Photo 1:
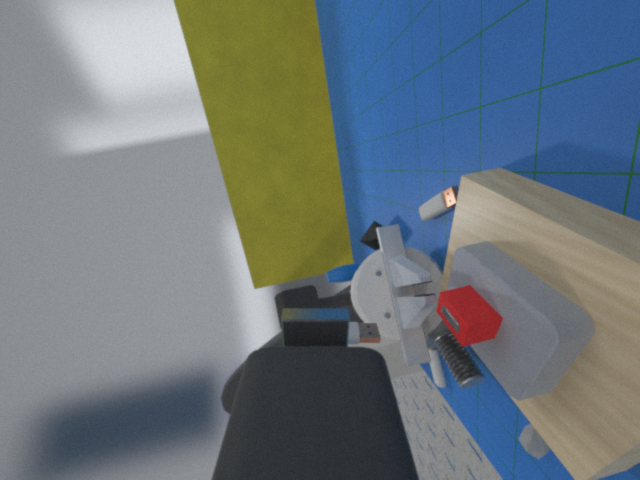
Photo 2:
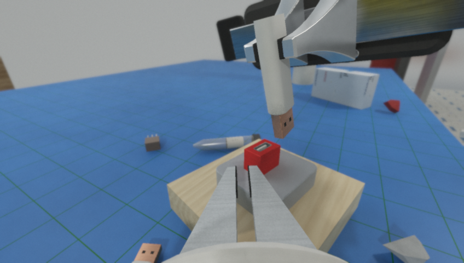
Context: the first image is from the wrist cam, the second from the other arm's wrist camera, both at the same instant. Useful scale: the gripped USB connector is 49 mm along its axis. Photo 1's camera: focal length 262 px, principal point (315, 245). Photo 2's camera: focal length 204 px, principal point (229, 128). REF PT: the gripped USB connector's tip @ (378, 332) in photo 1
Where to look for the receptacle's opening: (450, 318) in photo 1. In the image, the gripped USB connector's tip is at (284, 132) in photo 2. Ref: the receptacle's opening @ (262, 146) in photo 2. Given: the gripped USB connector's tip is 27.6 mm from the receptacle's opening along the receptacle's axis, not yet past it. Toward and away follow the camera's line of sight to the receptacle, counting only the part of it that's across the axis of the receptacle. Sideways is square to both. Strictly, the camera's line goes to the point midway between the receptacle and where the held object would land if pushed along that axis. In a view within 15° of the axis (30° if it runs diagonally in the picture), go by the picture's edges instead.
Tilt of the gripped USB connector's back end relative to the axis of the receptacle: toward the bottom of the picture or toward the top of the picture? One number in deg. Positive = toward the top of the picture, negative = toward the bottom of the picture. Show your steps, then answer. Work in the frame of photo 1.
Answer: Tip at (378, 332)
10 mm back along its center line: (361, 332)
If it were straight, that would be at (362, 336)
The difference has a component of 4.0 px toward the top of the picture
At about 1.78 px/mm, that's 4.0 / 1.78 = 2.2 mm
Its back end leans asin(2.2 / 10) = 13° that way, so its tip points toward the bottom of the picture
Final answer: 13
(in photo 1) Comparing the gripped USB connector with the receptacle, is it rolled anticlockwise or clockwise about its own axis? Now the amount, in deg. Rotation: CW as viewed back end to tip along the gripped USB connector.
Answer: Anticlockwise, 8°
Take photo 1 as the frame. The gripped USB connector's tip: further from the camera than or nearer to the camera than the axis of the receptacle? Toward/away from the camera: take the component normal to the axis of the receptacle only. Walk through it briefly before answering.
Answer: Photo 1: tip at (378, 332), receptacle at (450, 318)
Photo 2: tip at (284, 132), receptacle at (262, 146)
Let g be the gap along the axis, d the offset away from photo 1's camera, and s the offset downward in photo 1
s ≈ -1.6 mm
In photo 1 it looks 40.5 mm out along the axis: 0.89 g + 0.45 d = 40.5
In photo 2 it looks 7.6 mm out along the axis: 0.87 g - 0.46 d + 0.16 s = 7.6
Solving: g = 27.7 mm, d = 35.3 mm
Final answer: Further
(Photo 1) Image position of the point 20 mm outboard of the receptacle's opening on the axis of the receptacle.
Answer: (410, 328)
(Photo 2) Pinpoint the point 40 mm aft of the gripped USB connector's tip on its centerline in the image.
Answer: (272, 42)
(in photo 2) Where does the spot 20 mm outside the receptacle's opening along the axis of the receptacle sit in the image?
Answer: (264, 119)
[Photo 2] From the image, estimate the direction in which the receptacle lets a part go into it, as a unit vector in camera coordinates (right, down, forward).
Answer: [0.01, 0.91, 0.41]
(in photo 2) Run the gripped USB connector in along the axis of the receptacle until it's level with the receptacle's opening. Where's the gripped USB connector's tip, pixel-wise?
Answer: (279, 179)
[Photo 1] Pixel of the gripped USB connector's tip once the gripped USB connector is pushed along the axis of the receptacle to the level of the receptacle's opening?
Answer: (421, 322)
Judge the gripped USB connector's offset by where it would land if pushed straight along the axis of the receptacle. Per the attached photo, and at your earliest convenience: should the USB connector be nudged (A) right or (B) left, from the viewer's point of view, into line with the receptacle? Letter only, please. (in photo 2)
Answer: B
